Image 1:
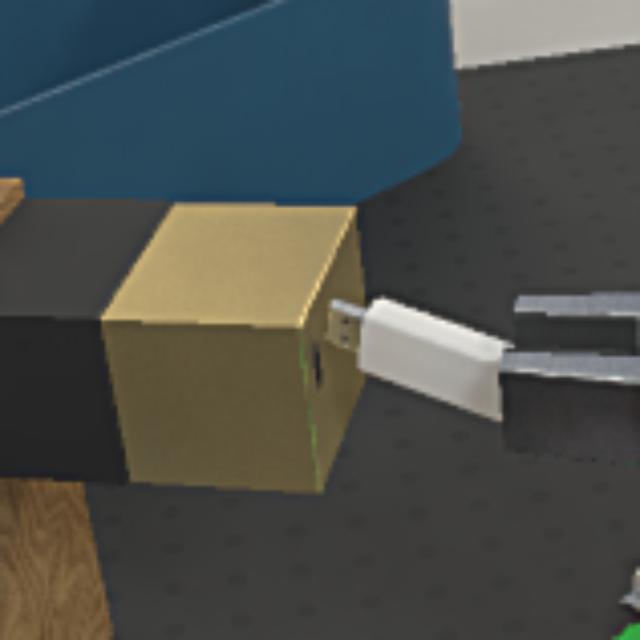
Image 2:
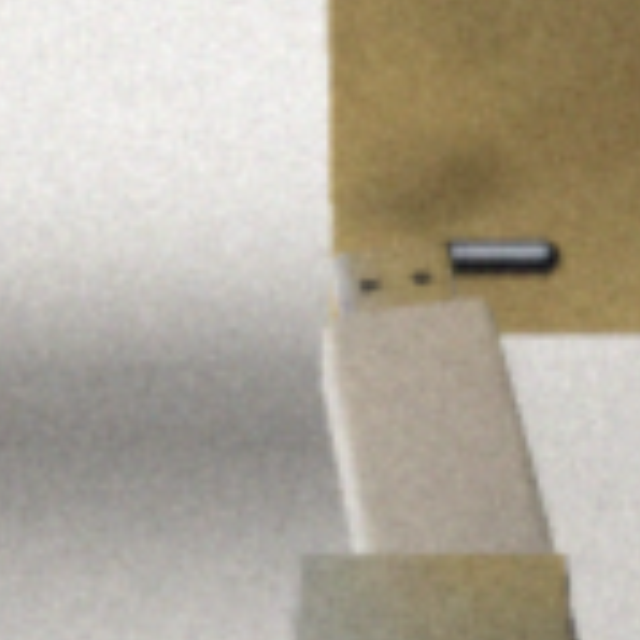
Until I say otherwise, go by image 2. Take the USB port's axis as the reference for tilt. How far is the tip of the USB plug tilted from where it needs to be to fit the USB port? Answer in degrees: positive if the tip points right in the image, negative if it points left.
-11°
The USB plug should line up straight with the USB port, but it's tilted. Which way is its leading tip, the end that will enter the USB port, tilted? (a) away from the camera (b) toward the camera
b
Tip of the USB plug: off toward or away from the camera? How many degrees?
Toward, 14°
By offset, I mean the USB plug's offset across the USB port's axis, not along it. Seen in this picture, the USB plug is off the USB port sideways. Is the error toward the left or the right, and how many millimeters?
Toward the left, 7.8 mm
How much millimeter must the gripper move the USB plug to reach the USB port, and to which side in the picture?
7.8 mm to the right
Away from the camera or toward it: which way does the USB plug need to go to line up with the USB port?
away
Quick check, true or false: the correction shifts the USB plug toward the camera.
False
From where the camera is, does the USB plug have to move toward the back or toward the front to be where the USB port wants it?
back
